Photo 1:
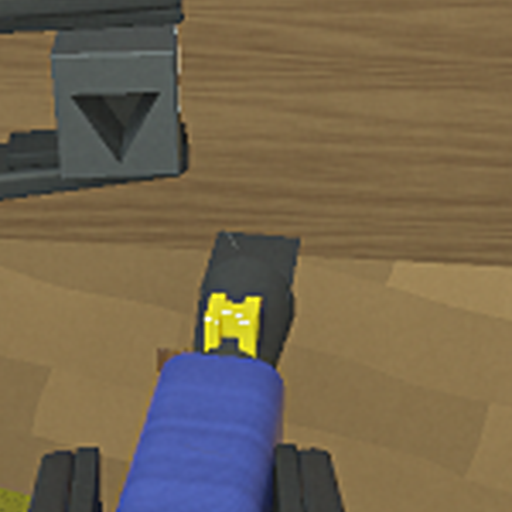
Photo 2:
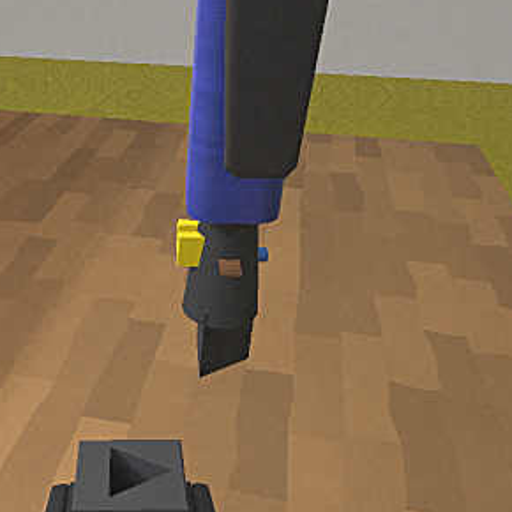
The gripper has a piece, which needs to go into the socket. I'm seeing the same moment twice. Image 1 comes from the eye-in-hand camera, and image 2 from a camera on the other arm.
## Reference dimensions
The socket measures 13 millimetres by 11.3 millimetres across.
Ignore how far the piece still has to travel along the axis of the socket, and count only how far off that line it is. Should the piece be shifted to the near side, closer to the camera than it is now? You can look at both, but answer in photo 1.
Yes
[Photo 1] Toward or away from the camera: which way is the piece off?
Away from the camera
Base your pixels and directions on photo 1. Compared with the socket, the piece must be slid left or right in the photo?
Left
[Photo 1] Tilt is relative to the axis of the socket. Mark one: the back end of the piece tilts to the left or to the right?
left
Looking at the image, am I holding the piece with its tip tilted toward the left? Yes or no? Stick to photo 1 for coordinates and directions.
No
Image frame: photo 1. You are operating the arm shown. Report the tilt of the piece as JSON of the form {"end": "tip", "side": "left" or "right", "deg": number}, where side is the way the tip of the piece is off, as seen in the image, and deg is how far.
{"end": "tip", "side": "right", "deg": 10}
